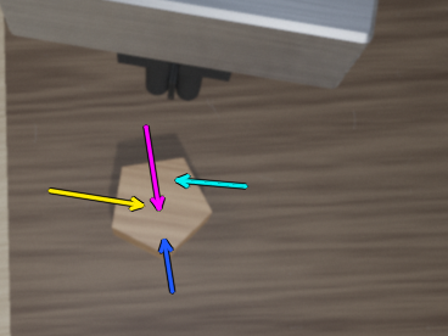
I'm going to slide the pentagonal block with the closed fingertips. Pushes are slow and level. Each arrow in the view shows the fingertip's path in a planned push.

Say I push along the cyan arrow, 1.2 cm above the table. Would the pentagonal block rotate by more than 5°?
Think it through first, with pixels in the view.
The push goes from (245, 186) to (177, 180).
In the view, it goes mostly left.
The center of mass is at (158, 208).
The push's line passes above the center of mass.
Pushing left, above the center of mass, turns it counterclockwise.
Answer: Yes.
